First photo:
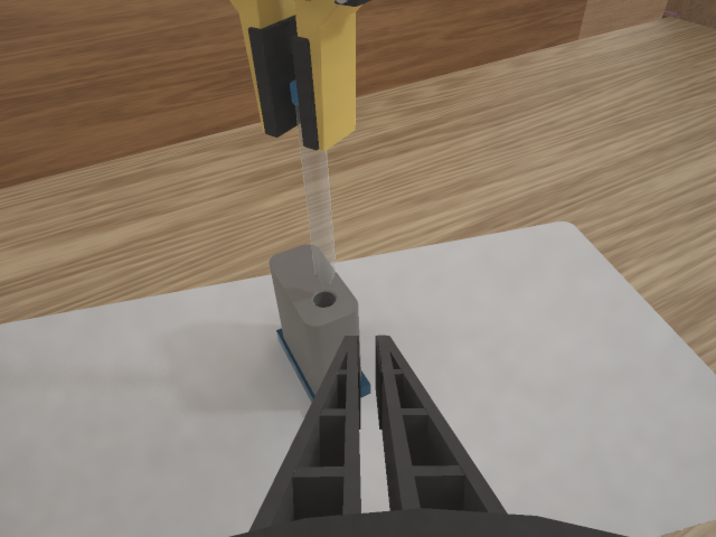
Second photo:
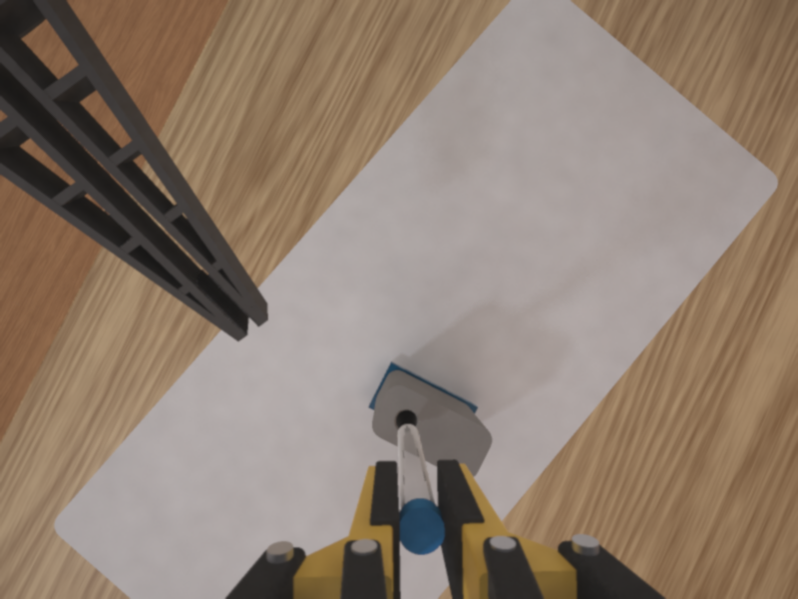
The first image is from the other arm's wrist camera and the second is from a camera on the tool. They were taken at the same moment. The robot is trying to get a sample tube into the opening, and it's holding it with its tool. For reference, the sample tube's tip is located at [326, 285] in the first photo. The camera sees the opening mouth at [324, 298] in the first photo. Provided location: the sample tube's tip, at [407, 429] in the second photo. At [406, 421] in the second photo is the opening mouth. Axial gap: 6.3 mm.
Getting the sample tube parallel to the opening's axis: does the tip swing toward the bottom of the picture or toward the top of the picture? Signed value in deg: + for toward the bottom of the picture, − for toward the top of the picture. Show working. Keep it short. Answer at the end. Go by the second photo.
Tip at [407, 429]
50 mm back along its center line: [412, 466]
If it were straight, that would be at [412, 465]
The difference has a component of 0.5 px toward the bottom of the picture
At about 2.76 px/mm, that's 0.5 / 2.76 = 0.2 mm
Its rear end leans asin(0.2 / 50) = 0° that way
Answer: 0
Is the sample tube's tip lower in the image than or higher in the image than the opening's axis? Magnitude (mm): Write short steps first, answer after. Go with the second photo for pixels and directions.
Tip at [407, 429], opening at [406, 421]
Gap along the axis ≈ 6.3 mm
Pushed straight in, it lands at [406, 426]
Its miss has a component of 5.4 px toward the bottom of the picture
Scale that way ≈ 2.03 px/mm
Offset = 5.4 / 2.03 = 2.7 mm
Answer: 2.7 mm lower
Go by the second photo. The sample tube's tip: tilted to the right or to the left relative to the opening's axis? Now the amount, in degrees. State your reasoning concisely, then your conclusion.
Tip at [407, 429]
50 mm back along its center line: [412, 466]
If it were straight, that would be at [412, 465]
The difference has a component of 0.0 px to the right
At about 2.72 px/mm, that's 0.0 / 2.72 = 0.0 mm
Its rear end leans asin(0.0 / 50) = 0° that way
Answer: 0°
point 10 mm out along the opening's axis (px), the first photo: [322, 283]
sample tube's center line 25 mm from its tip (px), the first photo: [322, 244]
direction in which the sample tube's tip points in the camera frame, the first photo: [0.03, 0.75, 0.66]
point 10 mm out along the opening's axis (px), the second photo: [407, 426]
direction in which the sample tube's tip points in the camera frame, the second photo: [-0.02, 0.03, 1.00]
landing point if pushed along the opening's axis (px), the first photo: [327, 294]
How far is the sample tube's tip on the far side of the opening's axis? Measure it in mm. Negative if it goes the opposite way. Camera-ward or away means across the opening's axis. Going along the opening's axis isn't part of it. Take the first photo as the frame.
2.0
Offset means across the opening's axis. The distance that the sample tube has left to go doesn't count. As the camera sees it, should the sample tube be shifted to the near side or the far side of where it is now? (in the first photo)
the near side
